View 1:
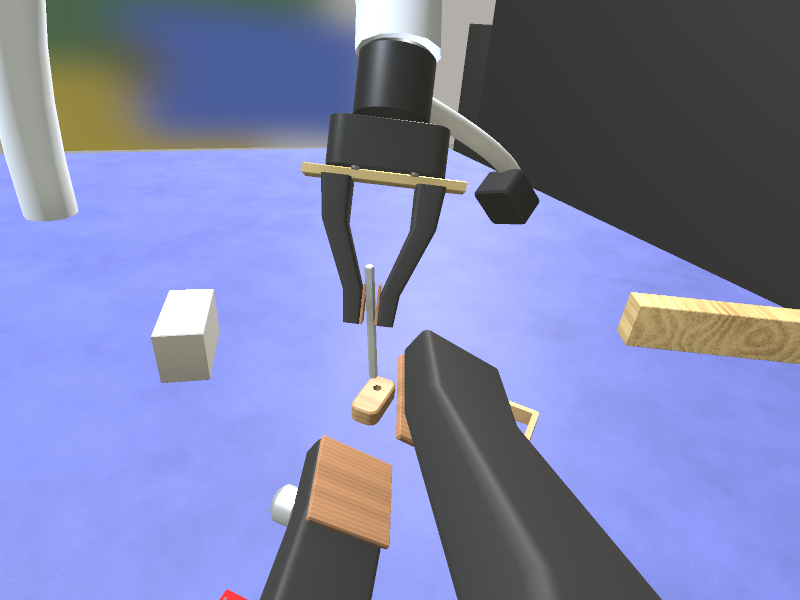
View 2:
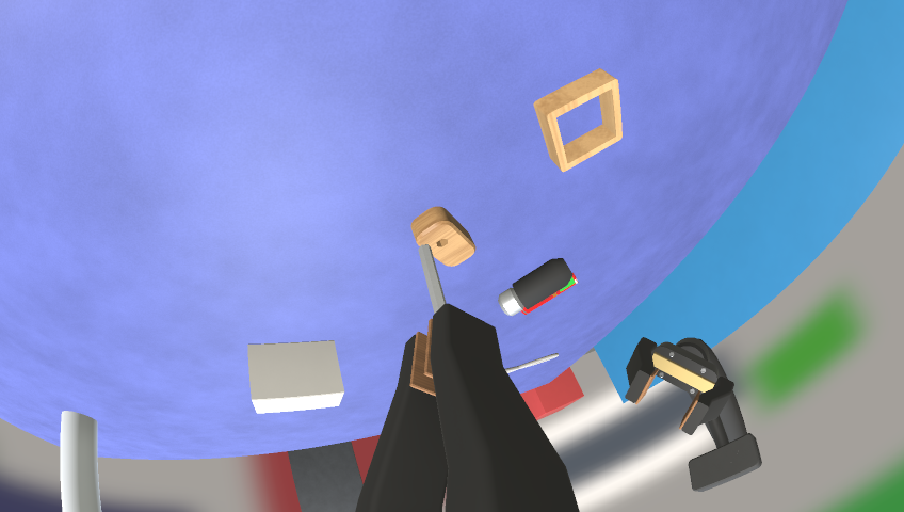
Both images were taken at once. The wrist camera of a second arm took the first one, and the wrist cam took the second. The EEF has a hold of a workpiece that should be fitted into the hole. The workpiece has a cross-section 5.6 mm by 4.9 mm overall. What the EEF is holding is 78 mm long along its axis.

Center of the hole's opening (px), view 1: (377, 387)
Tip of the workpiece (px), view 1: (373, 376)
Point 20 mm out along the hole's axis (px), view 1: (379, 362)
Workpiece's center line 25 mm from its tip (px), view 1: (372, 343)
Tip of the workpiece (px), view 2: (424, 247)
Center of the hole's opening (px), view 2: (442, 242)
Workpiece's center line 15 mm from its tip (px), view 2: (431, 276)
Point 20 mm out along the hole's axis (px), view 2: (457, 278)
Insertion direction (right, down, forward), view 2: [-0.33, -0.76, 0.57]
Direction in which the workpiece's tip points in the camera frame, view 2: [-0.25, -0.80, 0.55]
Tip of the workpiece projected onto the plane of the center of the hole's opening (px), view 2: (423, 244)
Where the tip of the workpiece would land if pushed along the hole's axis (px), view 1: (373, 378)
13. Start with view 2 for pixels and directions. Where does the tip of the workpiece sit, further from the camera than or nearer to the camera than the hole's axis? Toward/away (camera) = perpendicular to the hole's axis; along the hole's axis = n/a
Nearer
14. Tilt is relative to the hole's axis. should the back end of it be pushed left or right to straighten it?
right
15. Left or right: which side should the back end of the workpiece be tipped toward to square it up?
Right
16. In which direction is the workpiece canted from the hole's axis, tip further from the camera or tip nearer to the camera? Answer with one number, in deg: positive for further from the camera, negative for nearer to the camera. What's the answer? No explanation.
-1.4
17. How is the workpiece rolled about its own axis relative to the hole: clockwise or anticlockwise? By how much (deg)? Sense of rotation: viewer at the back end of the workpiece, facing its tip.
Can't tell exactly from this view: somewhere between 12.0 degrees anticlockwise and 44.0 degrees anticlockwise. A closer look or another angle would help.
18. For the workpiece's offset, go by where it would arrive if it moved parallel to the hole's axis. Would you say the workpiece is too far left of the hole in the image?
Yes
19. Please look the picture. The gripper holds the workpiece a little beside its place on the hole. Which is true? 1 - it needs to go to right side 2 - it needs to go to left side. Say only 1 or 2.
1
